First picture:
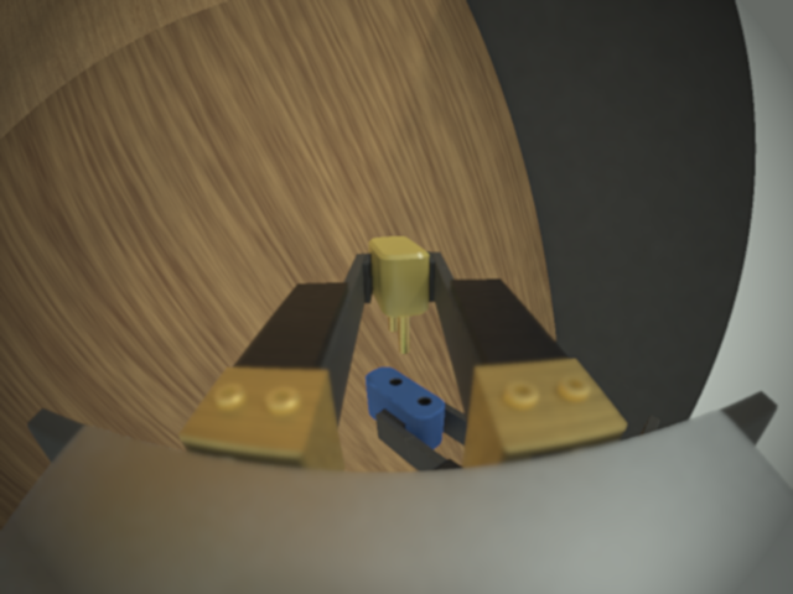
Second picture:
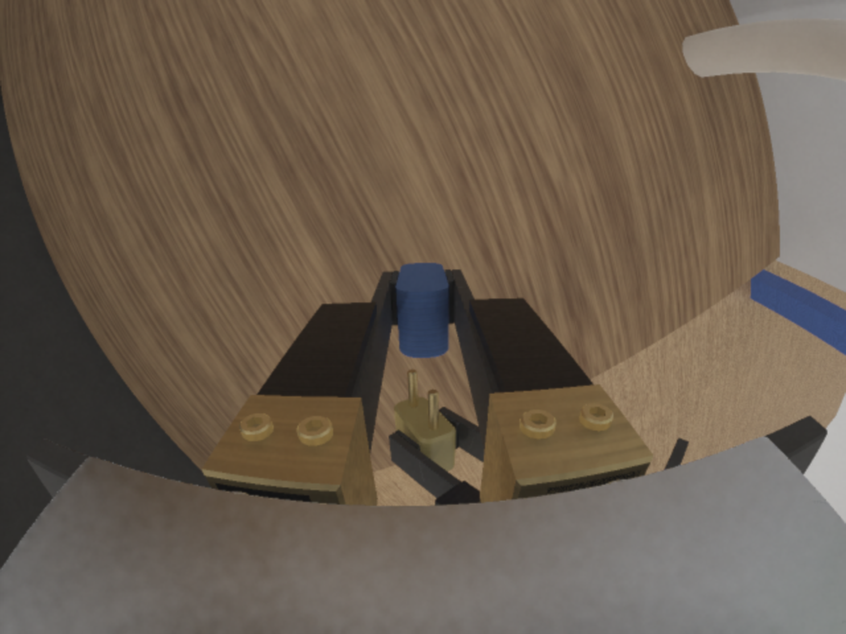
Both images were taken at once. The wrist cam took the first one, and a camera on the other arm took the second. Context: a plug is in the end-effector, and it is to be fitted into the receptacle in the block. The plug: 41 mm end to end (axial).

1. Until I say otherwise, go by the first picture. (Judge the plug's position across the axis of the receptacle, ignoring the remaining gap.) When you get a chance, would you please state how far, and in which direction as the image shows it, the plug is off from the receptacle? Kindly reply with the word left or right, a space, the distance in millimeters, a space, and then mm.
left 4.3 mm
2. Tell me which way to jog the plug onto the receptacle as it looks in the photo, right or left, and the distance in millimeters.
Right, 4.3 millimeters
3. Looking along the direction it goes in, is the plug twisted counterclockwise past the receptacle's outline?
No.
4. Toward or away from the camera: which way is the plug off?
Away from the camera
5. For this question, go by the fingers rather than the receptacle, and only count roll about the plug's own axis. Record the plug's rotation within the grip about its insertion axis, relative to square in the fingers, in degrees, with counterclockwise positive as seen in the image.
+14°
